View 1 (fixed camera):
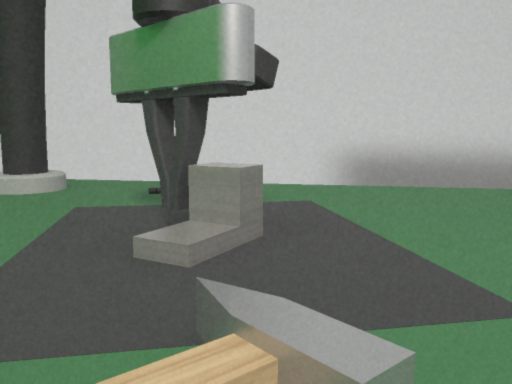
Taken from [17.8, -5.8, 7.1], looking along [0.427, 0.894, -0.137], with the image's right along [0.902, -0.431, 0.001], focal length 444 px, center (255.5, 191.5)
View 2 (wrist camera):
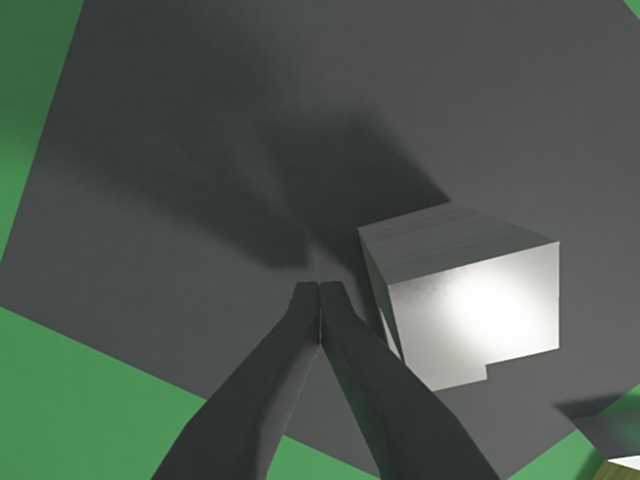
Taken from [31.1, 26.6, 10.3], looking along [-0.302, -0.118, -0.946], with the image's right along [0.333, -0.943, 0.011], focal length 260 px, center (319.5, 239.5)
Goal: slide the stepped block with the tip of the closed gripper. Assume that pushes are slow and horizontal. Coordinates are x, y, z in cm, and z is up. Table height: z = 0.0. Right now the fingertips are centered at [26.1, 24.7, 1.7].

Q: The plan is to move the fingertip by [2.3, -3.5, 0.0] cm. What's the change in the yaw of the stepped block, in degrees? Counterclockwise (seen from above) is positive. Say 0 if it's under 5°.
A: -31

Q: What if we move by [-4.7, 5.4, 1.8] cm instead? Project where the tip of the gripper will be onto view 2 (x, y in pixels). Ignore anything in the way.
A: [126, 392]

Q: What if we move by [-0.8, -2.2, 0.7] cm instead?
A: [368, 342]
